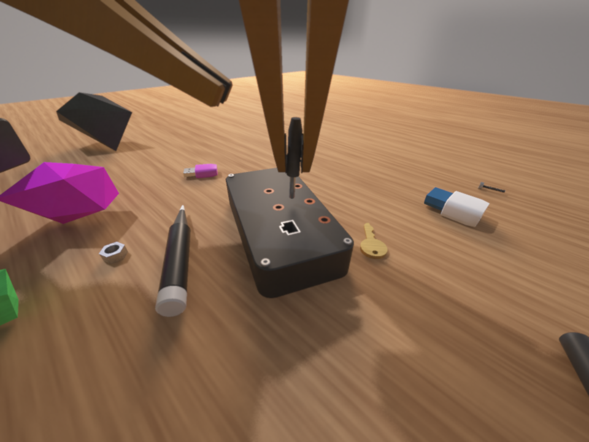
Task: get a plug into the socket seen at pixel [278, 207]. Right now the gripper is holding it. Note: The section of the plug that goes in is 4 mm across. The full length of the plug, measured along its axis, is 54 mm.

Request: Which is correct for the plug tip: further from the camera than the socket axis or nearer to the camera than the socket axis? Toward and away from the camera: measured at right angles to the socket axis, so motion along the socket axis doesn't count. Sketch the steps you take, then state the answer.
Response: Tip at (291,197), socket at (278,207)
Gap along the axis ≈ 4.7 mm
Pushed straight in, it lands at (291,203)
Its miss has a component of 3.8 px further from the camera
Scale that way ≈ 0.75 px/mm
Offset = 3.8 / 0.75 = 5.1 mm
Answer: Further
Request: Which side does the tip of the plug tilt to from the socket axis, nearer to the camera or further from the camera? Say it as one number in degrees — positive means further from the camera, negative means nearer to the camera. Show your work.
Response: Tip at (291,197)
50 mm back along its center line: (295,125)
If it were straight, that would be at (292,125)
The difference has a component of 0.3 px further from the camera
At about 0.49 px/mm, that's 0.3 / 0.49 = 0.6 mm
Its rear end leans asin(0.6 / 50) = 1° that way, so its tip points nearer to the camera
Answer: -1
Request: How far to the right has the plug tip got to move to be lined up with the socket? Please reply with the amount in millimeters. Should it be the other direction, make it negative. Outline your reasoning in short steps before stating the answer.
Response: Tip at (291,197), socket at (278,207)
Gap along the axis ≈ 4.7 mm
Pushed straight in, it lands at (291,203)
Its miss has a component of 13.2 px to the right
Scale that way ≈ 1.39 px/mm
Offset = 13.2 / 1.39 = 9.5 mm
Answer: -9.5
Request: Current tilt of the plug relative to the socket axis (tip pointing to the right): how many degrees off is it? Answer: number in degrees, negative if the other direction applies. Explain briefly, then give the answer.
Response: Tip at (291,197)
50 mm back along its center line: (295,125)
If it were straight, that would be at (292,125)
The difference has a component of 3.3 px to the right
At about 1.68 px/mm, that's 3.3 / 1.68 = 2.0 mm
Its rear end leans asin(2.0 / 50) = 2° that way, so its tip points to the left
Answer: -2
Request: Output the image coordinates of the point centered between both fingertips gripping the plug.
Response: (293,168)
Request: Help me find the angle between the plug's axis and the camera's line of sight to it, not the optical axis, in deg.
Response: 60°
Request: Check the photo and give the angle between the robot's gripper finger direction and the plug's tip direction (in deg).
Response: 22°
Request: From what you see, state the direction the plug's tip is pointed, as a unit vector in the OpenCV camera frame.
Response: [-0.05, 0.80, 0.59]
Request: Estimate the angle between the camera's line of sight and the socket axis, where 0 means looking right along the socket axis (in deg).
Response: 57°
